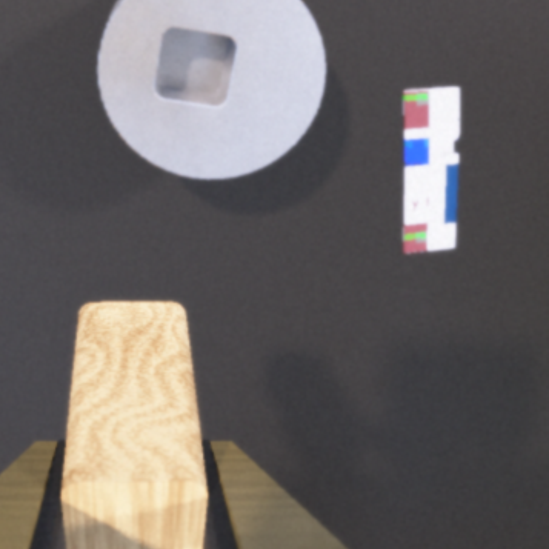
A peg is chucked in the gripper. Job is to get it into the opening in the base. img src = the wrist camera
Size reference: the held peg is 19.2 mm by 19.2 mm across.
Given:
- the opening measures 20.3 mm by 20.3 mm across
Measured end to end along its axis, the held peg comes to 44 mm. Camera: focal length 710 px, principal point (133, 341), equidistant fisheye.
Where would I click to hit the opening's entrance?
(195, 67)
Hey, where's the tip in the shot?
(132, 346)
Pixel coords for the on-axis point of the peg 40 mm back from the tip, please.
(134, 508)
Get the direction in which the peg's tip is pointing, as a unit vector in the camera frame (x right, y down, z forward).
[-0.01, -0.57, 0.82]
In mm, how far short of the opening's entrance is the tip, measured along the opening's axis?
Hard to tell when looking along the axis: probably 79 to 100 mm. A side view would help.
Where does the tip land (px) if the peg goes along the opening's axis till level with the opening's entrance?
(133, 191)
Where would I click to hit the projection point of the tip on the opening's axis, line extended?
(236, 156)
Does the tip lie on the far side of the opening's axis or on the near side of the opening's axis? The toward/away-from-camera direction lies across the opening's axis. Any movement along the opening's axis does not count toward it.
far side
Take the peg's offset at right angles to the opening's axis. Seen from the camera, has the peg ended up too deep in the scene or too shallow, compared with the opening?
Too deep
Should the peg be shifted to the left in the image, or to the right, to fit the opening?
It should be shifted to the right.
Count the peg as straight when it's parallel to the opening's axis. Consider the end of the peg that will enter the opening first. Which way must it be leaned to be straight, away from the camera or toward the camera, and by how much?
Away from the camera, 2°
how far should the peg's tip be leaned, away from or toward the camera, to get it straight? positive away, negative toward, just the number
+2°
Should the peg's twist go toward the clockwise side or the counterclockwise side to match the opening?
clockwise
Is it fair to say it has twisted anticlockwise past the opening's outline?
Yes
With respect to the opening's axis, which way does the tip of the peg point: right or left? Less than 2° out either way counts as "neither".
neither
